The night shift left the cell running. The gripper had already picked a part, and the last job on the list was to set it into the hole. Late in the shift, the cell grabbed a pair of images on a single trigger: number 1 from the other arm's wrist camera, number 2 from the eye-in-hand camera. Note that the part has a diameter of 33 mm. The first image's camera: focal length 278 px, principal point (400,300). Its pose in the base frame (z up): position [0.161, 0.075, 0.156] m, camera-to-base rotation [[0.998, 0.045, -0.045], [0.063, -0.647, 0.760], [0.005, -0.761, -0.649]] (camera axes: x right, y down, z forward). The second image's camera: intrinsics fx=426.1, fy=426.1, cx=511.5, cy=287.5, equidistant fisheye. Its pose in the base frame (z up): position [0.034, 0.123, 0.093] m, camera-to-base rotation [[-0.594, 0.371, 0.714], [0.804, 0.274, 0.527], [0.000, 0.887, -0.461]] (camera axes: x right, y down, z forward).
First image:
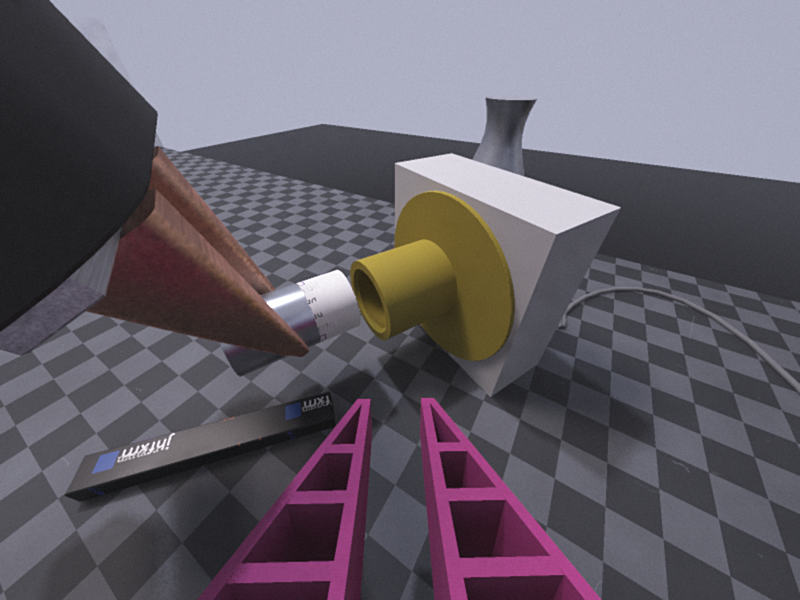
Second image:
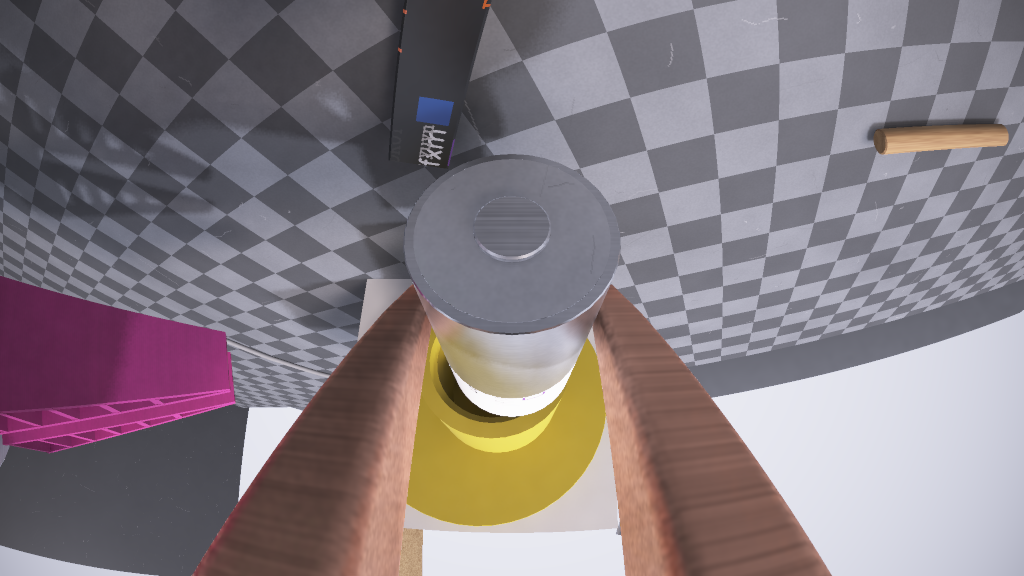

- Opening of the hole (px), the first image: (368,301)
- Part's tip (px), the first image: (347,298)
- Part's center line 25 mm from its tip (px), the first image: (303,315)
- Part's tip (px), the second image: (511,358)
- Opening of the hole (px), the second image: (492,360)
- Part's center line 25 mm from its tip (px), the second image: (511,323)
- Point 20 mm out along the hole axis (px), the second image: (488,336)
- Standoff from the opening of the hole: 9.8 mm
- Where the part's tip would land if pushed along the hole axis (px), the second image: (511,368)
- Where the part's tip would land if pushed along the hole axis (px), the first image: (363,292)
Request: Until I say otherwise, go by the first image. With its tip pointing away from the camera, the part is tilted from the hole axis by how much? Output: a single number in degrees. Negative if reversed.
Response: 0
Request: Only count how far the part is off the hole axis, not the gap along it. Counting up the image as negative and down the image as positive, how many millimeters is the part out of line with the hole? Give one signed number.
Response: -5.8 mm
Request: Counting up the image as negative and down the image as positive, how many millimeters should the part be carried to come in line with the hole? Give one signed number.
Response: +5.8 mm
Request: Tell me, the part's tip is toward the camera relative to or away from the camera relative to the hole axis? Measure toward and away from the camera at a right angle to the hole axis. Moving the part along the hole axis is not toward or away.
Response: Away
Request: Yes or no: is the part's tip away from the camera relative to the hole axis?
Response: Yes
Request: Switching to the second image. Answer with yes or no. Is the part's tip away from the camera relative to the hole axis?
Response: No
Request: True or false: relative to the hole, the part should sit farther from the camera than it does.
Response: True
